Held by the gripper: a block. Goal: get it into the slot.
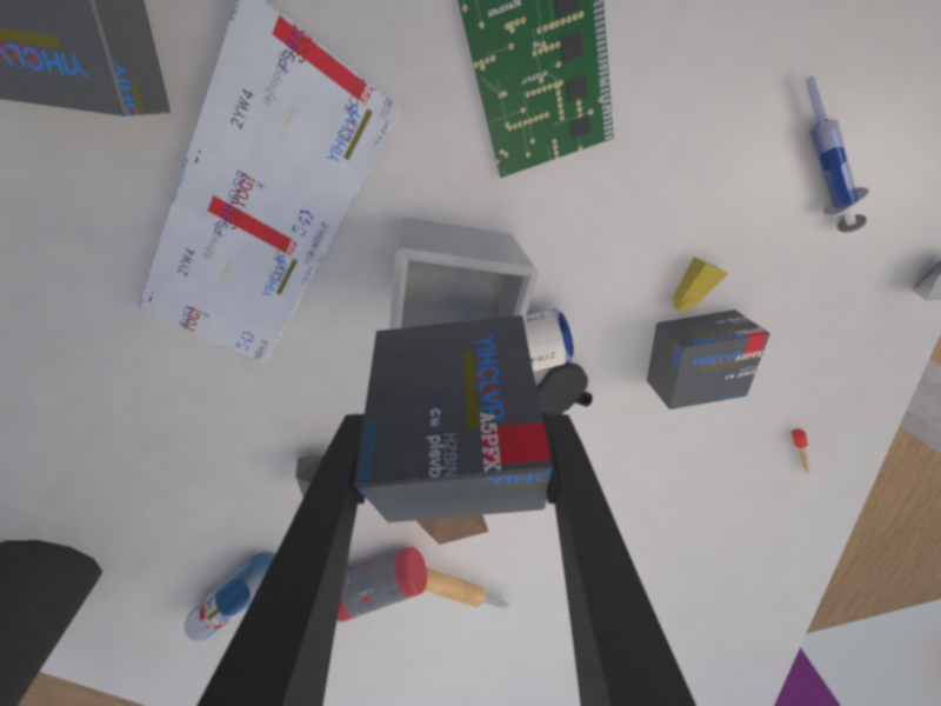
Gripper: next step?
Swing the block's rear end 5.6° right and 15.8° to the near side, pivoting on its leading end. Turn it 17.9° clockwise, as seen from its rear end. Shift the block 5.6 mm right and 1.3 mm to the far side. Then push it straight in.

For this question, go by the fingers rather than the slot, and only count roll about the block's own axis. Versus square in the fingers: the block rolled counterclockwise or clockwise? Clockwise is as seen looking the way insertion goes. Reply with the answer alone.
Counterclockwise

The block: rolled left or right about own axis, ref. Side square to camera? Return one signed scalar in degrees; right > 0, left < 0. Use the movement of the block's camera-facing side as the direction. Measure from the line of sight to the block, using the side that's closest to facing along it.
-6.3

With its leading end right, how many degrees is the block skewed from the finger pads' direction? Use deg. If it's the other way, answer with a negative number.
-2.9
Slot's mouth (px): (461, 304)
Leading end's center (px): (454, 350)
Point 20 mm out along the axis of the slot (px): (466, 328)
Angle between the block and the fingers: 6.8°
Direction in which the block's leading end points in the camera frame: [-0.05, -0.77, 0.64]
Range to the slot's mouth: 16.0 cm
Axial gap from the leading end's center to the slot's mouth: 34.9 mm
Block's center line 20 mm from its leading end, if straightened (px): (460, 387)
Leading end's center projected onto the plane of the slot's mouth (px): (447, 304)
